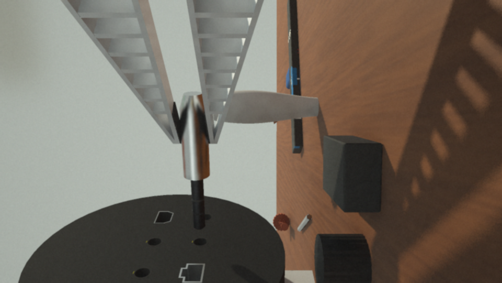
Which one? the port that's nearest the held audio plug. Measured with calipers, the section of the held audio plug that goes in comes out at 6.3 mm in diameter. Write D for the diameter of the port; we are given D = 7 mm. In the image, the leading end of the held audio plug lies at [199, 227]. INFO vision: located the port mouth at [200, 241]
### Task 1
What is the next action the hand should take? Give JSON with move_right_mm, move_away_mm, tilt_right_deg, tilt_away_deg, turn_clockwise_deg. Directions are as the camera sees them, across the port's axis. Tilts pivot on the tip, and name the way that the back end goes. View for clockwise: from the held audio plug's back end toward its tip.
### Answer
{"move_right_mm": 0.2, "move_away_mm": 0.1, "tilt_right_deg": 0, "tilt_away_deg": 0, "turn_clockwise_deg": 0}
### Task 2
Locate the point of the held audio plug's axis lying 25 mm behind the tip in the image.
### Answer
[197, 183]
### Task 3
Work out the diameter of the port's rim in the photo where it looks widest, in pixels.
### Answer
13 px
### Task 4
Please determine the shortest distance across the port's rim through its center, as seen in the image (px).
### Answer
7 px
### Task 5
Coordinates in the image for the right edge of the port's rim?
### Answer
[207, 241]
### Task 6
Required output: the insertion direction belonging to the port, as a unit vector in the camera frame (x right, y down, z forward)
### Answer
[0.00, 0.94, 0.34]
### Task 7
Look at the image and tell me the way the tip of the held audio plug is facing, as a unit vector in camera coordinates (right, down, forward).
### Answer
[0.00, 0.94, 0.34]
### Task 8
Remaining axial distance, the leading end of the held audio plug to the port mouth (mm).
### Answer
8.9 mm
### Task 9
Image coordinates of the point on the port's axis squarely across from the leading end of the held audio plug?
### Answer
[199, 227]
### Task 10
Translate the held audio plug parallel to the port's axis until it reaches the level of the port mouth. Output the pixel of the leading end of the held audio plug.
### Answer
[200, 242]
